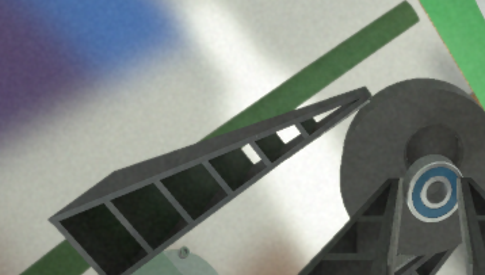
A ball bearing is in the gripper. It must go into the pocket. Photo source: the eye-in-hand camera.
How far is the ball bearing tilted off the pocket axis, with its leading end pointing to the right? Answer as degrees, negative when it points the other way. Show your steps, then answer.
Leading end at [430, 183]
10 mm back along its center line: [440, 198]
If it were straight, that would be at [435, 199]
The difference has a component of 4.9 px to the right
At about 3.3 px/mm, that's 4.9 / 3.3 = 1.5 mm
Its back end leans asin(1.5 / 10) = 9° that way, so its leading end points to the left
So: -9

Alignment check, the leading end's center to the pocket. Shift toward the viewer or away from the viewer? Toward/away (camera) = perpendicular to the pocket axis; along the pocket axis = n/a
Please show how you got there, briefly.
Leading end at [430, 183], pocket at [434, 153]
Gap along the axis ≈ 11.1 mm
Pushed straight in, it lands at [425, 167]
Its miss has a component of 10.2 px away from the viewer
Scale that way ≈ 2.68 px/mm
Offset = 10.2 / 2.68 = 3.8 mm
So: Toward

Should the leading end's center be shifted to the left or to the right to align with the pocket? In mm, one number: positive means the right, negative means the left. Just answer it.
4.4
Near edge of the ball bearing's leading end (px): [421, 157]
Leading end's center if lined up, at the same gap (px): [439, 167]
